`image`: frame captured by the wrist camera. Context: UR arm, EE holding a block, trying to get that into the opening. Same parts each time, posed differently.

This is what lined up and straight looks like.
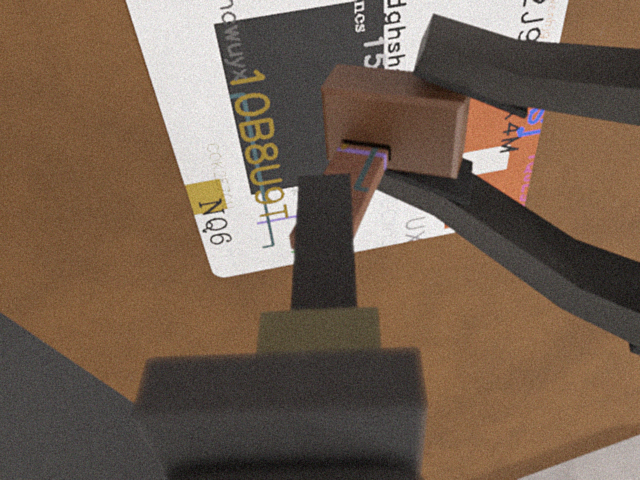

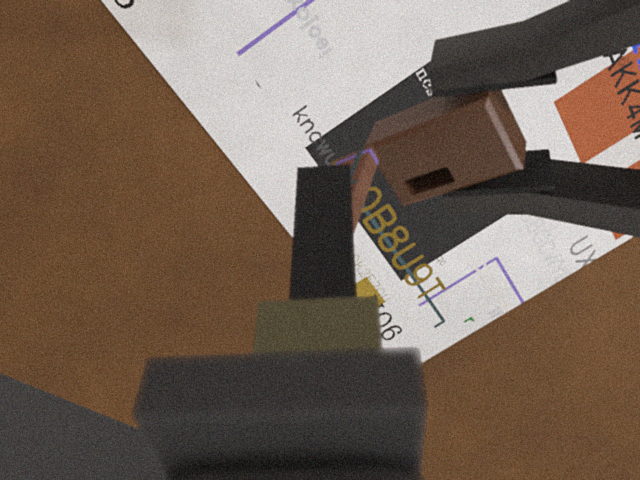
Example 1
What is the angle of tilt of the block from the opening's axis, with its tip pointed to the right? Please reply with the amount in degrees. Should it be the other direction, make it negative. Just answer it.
-2.6
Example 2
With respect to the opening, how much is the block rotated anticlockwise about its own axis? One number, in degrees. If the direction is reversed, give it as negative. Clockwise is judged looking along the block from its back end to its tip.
-0.9
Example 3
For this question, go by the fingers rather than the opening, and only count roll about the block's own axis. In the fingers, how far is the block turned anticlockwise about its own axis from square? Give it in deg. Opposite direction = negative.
29.2
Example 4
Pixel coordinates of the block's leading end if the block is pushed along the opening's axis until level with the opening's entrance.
[360, 147]

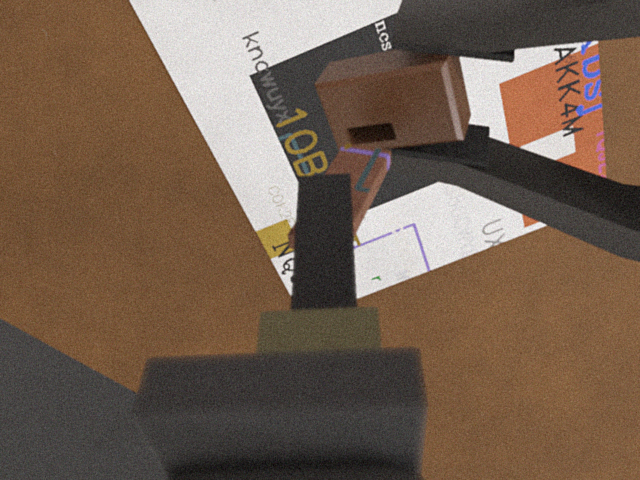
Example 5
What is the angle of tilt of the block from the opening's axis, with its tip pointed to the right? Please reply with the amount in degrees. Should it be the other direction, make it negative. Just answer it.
1.8
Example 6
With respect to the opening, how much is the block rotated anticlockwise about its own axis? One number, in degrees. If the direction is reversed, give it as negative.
-16.0
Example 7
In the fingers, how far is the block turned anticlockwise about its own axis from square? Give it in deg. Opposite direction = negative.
-0.1
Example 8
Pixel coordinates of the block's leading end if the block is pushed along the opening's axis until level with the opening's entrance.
[376, 135]

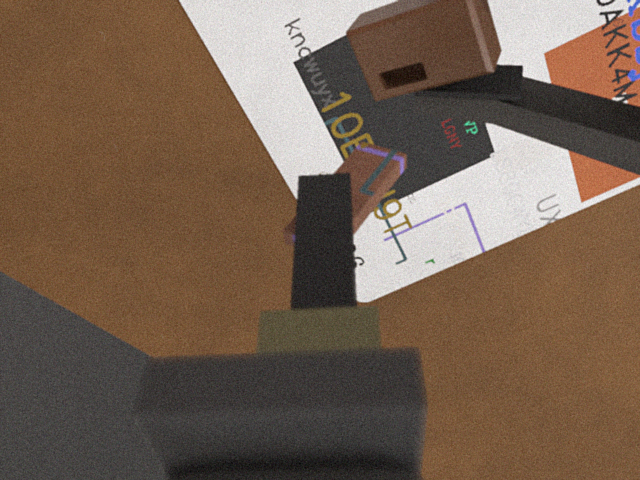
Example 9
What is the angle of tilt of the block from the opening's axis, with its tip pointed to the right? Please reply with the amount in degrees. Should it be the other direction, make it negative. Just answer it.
8.2
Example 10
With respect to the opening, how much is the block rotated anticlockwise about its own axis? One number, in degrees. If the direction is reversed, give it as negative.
-22.2
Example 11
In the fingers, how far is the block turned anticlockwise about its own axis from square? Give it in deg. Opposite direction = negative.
-0.2
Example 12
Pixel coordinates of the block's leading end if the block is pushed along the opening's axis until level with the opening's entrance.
[412, 100]

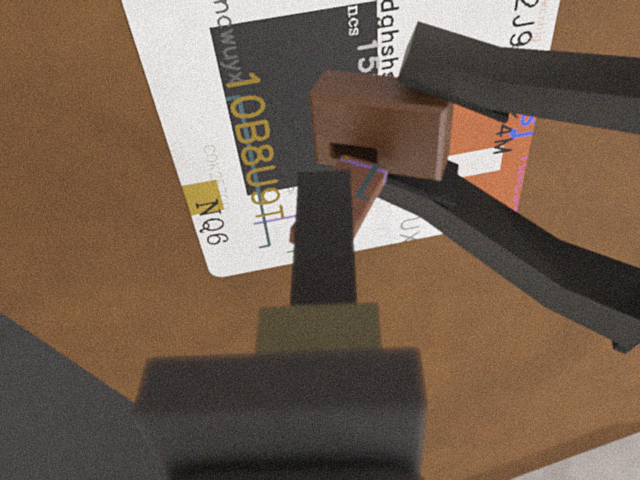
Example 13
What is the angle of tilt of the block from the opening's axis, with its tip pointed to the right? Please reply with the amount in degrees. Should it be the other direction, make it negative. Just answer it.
3.5
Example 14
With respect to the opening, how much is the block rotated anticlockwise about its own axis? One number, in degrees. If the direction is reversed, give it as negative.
-8.5
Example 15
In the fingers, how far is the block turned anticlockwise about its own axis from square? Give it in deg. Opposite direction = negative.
-8.5
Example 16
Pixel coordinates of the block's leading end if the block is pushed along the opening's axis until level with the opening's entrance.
[368, 159]

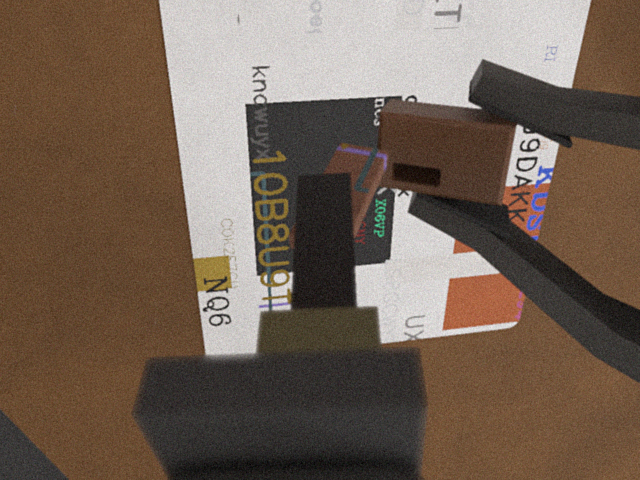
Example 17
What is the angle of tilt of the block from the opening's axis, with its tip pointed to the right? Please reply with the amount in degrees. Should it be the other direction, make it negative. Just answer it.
0.2
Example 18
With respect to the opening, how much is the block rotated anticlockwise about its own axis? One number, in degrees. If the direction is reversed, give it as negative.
-2.6
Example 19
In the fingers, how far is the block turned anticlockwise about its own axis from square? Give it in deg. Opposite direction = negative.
-2.6
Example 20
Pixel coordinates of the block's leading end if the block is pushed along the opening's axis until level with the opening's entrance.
[374, 140]

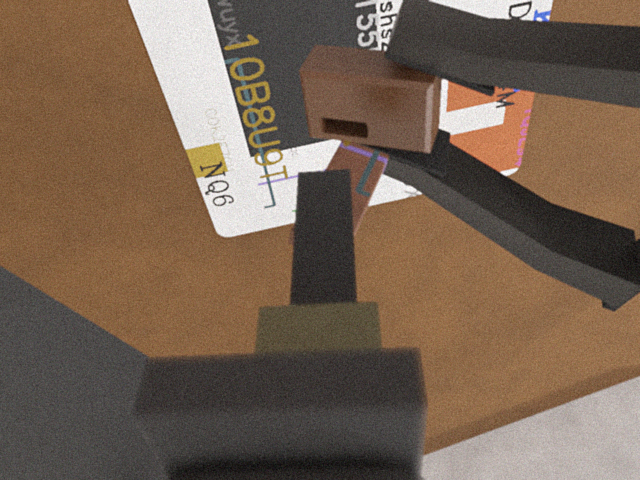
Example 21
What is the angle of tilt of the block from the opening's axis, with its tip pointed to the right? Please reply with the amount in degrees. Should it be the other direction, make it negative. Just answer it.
1.9
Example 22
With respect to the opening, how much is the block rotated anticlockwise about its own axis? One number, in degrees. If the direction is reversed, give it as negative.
-14.0
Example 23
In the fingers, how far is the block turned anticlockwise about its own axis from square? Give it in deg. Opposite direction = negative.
-14.0
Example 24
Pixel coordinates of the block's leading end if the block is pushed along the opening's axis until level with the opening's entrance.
[374, 128]

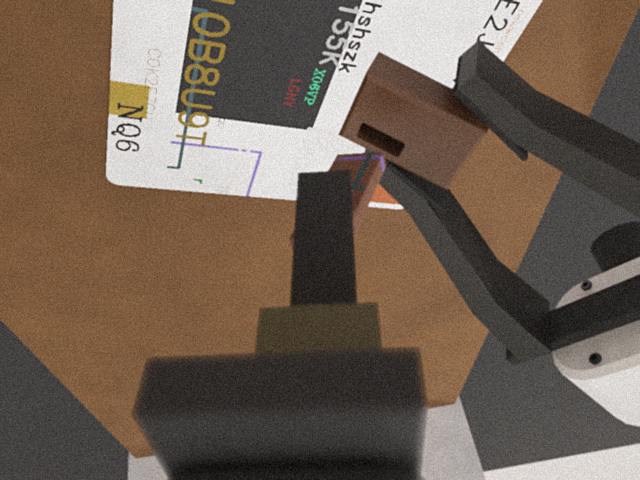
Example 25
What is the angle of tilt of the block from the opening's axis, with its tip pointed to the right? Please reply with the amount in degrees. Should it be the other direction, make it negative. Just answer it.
0.0
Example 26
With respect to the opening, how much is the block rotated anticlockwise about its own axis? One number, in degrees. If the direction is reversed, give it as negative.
34.7
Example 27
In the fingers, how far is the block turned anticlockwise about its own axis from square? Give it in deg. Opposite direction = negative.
11.3
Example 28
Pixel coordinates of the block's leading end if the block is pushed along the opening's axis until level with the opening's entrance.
[374, 133]
